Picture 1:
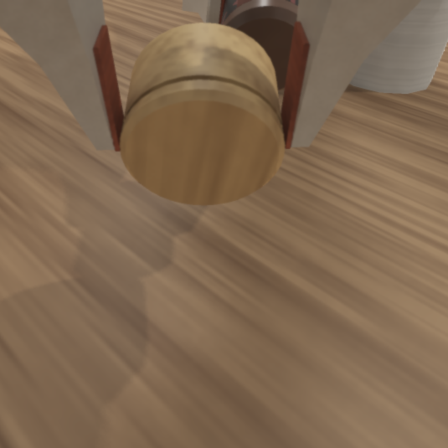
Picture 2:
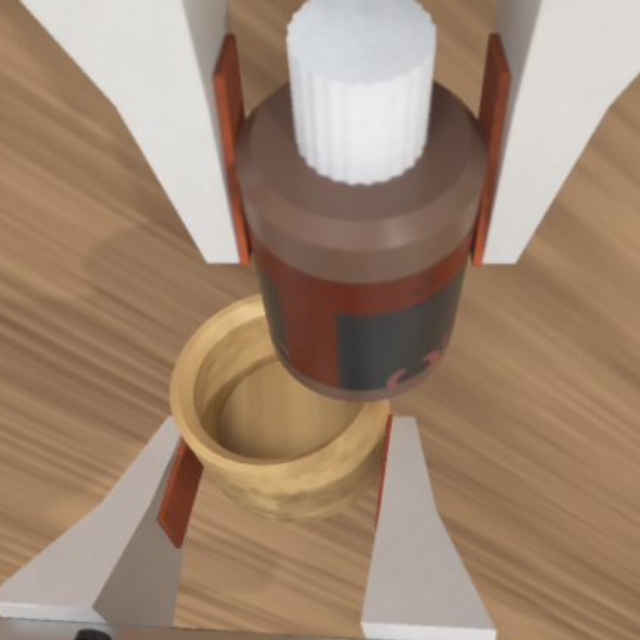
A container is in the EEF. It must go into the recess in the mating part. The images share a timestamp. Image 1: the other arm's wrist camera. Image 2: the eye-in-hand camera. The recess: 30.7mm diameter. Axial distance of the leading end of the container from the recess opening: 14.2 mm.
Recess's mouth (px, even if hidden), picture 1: [203, 92]
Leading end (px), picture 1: [264, 58]
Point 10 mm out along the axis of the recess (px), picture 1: [203, 68]
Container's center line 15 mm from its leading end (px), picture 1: [267, 25]
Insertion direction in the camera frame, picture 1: [-0.02, 0.84, -0.54]
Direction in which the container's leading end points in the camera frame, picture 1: [-0.15, 0.86, -0.49]
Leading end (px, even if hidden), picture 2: [360, 328]
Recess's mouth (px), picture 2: [274, 375]
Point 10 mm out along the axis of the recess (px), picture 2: [260, 343]
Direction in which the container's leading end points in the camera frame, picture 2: [0.01, 0.44, 0.90]
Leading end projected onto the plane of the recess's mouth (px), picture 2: [370, 377]
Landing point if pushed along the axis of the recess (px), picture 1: [268, 91]
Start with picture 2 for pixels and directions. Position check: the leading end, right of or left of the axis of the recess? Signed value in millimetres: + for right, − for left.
15.8
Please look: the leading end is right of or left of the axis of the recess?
Right
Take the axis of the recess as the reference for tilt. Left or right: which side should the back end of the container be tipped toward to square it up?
Left
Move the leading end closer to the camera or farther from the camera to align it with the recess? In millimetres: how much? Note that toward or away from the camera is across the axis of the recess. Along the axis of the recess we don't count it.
6.3 mm farther
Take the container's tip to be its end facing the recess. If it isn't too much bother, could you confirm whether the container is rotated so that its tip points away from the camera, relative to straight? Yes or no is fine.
Yes
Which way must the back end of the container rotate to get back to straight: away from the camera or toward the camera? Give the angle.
Away from the camera, 5°
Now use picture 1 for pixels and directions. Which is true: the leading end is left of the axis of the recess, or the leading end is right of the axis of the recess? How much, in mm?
16.9 mm right
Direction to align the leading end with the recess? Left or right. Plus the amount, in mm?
16.9 mm left
